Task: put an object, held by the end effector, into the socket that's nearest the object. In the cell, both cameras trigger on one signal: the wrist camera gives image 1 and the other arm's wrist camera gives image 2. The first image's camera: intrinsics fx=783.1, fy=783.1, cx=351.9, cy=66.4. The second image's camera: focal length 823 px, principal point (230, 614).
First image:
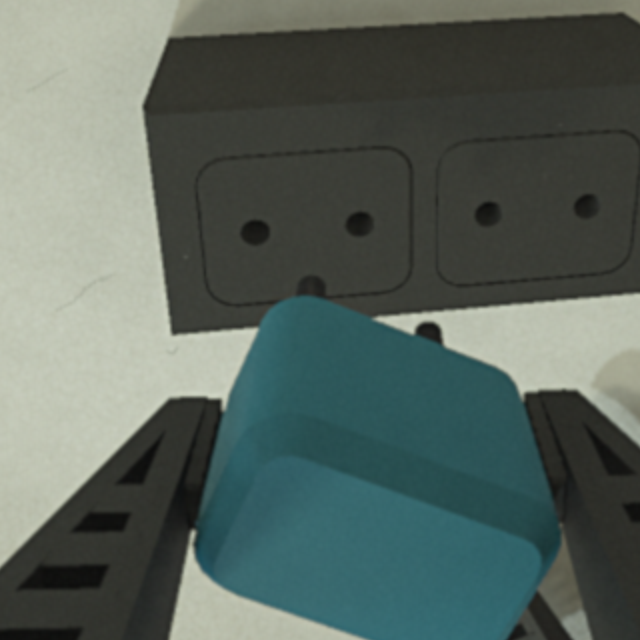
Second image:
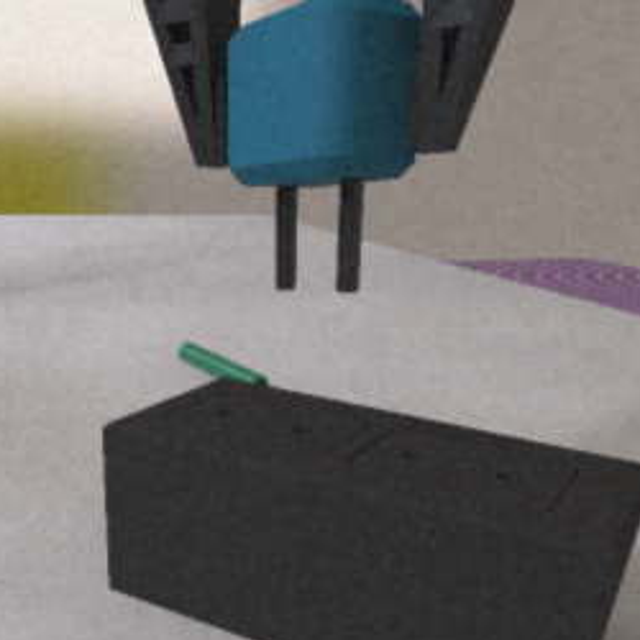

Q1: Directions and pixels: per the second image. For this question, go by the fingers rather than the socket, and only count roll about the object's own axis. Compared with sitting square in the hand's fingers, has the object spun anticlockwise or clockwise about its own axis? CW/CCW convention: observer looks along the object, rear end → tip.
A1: clockwise
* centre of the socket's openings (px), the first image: (308, 228)
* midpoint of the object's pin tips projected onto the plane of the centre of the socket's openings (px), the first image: (351, 216)
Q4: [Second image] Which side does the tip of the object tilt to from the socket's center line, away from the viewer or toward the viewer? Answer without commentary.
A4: toward
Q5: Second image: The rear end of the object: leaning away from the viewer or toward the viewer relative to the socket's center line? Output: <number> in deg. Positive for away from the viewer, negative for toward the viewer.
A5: +7
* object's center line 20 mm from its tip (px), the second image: (318, 175)
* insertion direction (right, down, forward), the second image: [-0.04, 0.85, 0.52]
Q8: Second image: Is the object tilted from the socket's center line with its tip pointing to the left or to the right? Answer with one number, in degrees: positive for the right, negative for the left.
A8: +3
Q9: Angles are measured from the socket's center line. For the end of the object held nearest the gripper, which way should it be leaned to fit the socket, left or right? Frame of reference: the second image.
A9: right
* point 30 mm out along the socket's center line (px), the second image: (275, 270)
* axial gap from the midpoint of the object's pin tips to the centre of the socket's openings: 27 mm
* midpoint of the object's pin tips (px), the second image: (314, 291)
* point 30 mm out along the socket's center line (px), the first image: (318, 337)
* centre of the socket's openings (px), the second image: (265, 421)
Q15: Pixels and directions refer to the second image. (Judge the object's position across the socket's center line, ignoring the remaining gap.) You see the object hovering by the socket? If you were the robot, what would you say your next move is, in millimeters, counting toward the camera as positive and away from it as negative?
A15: -2 mm
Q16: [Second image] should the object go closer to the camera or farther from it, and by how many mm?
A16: farther from the camera, 2 mm
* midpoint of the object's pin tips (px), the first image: (370, 309)
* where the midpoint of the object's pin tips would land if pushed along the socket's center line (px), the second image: (303, 426)
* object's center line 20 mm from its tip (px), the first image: (372, 398)
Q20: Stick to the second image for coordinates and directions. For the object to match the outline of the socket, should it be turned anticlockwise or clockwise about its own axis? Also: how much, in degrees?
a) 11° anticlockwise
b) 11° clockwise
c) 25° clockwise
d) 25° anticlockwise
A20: d
